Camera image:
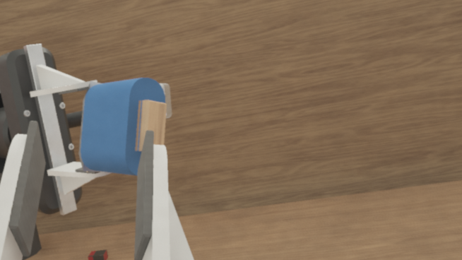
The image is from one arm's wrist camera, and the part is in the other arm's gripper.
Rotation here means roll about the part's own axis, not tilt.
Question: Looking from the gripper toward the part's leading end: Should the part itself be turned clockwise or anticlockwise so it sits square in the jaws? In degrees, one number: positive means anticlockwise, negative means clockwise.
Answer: -19
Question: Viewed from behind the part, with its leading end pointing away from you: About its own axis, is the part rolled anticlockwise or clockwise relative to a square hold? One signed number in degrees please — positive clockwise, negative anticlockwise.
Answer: -19
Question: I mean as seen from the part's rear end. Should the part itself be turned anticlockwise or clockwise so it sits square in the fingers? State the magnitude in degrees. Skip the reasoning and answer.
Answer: 19 degrees clockwise
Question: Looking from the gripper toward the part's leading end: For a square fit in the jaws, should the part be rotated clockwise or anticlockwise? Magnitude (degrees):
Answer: 19 degrees clockwise
